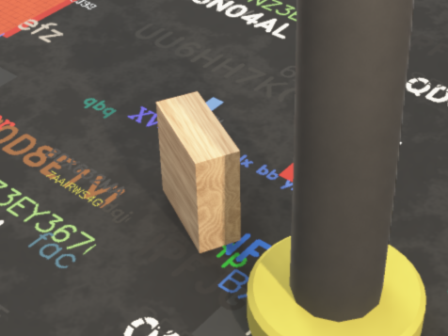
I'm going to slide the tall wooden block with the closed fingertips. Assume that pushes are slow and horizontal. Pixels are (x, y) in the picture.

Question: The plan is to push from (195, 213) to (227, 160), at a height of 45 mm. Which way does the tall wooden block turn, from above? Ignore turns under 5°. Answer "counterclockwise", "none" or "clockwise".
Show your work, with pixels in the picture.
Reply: In the picture, it goes mostly up.
The center of mass is at (198, 171). Projected to the push's height, it's at (197, 153).
The push's line passes right of the center of mass.
Pushing up, right of the center of mass, turns it counterclockwise.
Answer: counterclockwise
